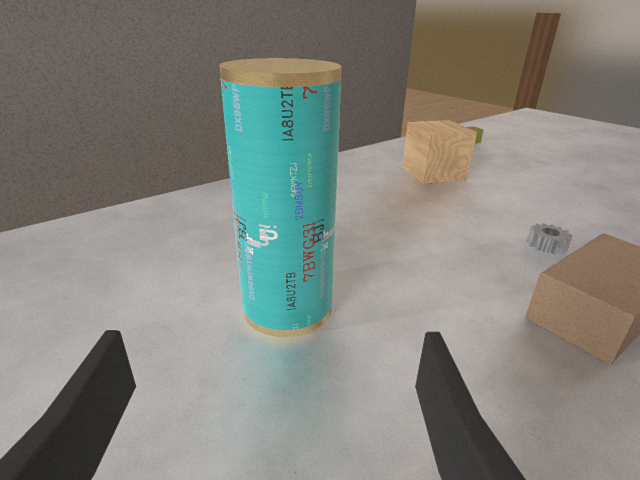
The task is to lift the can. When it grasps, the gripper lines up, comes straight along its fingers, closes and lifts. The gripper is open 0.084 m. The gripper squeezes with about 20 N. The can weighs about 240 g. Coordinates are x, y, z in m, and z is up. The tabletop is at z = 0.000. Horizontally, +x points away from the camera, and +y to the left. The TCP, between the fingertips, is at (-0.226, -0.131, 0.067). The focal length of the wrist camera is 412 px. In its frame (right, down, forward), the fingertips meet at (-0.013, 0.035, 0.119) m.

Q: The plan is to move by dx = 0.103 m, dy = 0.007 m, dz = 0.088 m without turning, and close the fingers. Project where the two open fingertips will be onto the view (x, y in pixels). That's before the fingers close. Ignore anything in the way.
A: (167, 9) and (377, 13)

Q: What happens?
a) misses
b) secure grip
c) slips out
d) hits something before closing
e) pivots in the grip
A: a

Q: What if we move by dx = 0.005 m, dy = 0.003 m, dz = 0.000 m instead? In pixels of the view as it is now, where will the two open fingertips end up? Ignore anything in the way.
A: (127, 346) and (407, 347)
